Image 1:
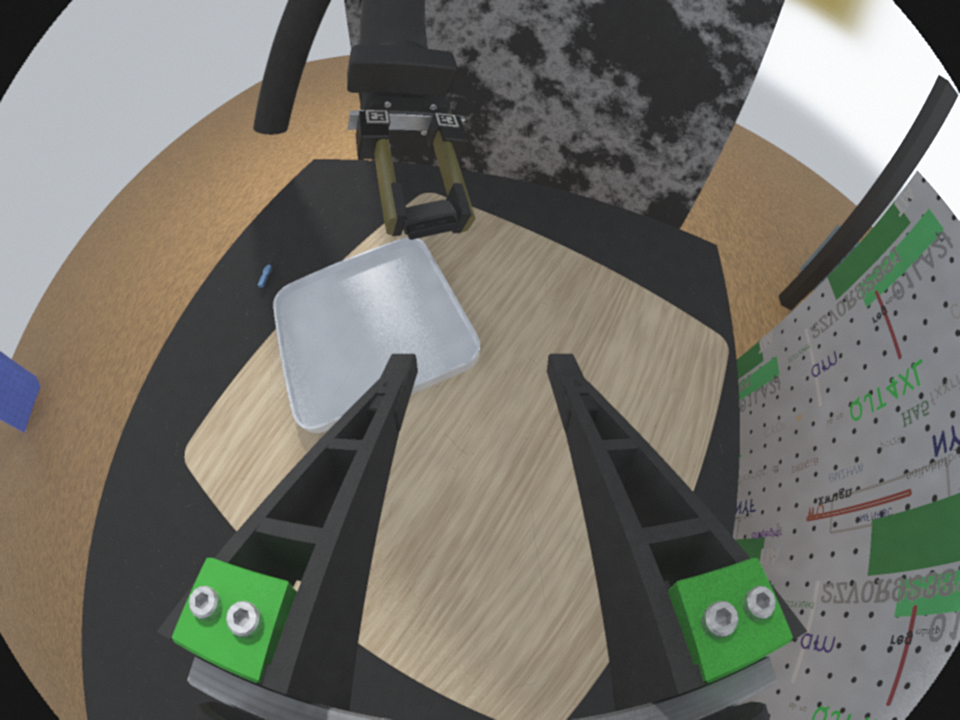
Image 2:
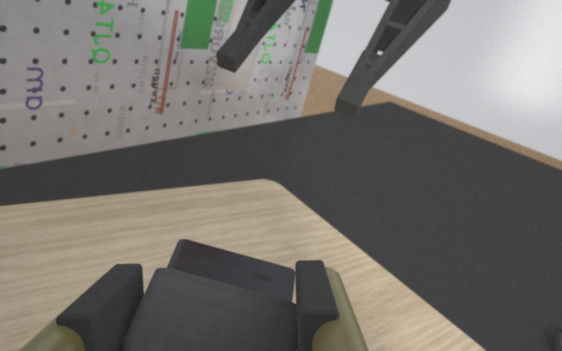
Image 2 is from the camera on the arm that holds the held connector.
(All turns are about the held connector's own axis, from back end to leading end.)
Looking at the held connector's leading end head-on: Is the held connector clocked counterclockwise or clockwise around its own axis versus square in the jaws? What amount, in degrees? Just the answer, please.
16° counterclockwise

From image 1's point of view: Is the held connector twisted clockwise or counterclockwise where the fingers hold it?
Counterclockwise

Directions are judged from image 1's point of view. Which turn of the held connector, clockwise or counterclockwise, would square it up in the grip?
Clockwise

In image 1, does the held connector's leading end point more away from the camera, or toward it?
Toward
